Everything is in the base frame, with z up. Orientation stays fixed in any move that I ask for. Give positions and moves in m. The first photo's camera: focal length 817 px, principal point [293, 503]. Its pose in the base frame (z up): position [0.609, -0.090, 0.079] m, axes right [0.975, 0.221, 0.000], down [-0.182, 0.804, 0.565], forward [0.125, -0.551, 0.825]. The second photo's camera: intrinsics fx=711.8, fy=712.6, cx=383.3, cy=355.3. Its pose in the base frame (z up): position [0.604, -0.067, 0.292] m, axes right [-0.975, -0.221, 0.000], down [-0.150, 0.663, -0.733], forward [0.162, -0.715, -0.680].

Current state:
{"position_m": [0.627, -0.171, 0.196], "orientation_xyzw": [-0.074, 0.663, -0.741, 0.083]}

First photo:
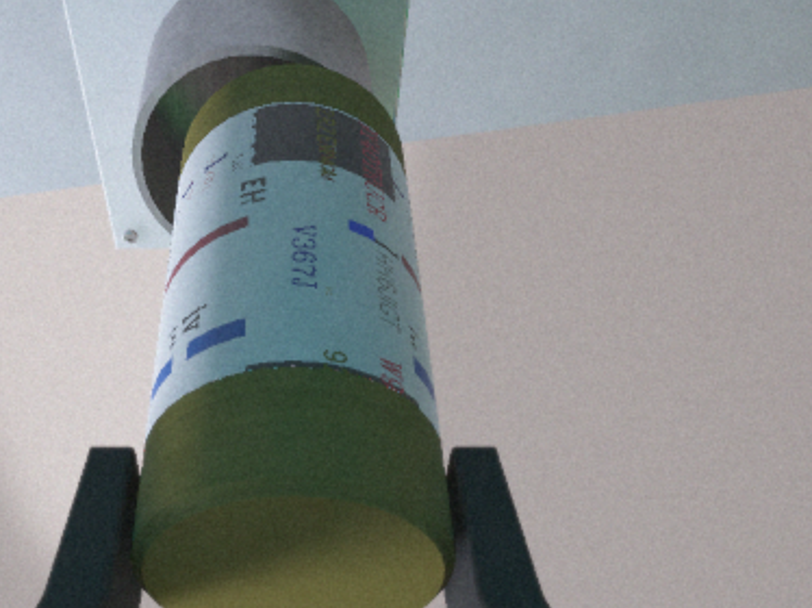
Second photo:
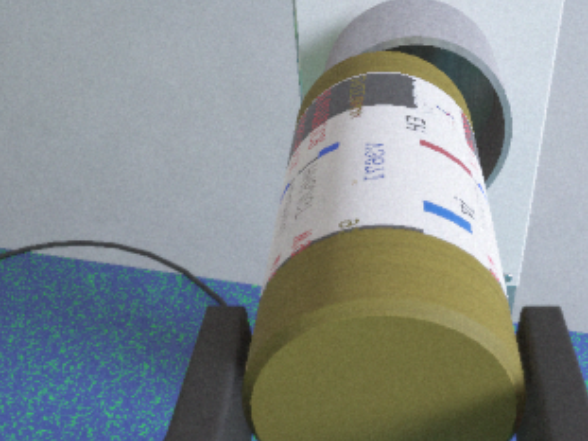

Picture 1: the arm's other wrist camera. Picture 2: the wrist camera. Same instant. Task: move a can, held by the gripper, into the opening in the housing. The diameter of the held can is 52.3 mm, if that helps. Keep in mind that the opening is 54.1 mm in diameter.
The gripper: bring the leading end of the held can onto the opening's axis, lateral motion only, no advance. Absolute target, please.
[0.618, -0.173, 0.196]
